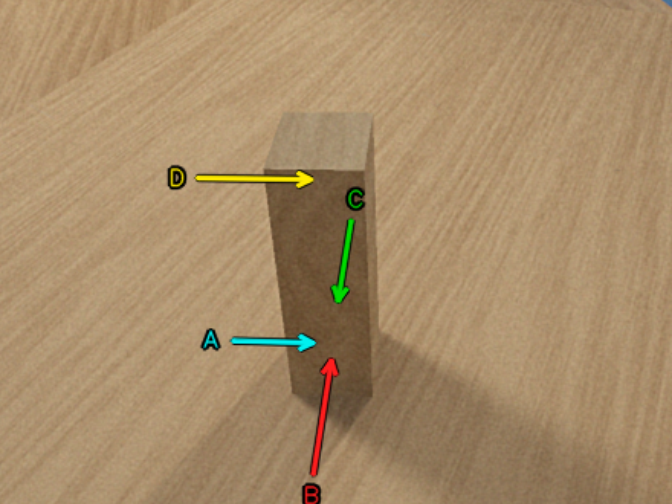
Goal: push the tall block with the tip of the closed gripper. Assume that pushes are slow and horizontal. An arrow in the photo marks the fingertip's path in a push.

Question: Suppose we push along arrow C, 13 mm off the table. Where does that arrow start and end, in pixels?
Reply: From (351, 221) to (338, 300)

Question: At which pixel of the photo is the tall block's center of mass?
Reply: (330, 262)

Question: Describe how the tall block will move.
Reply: It slides along with almost no turn.
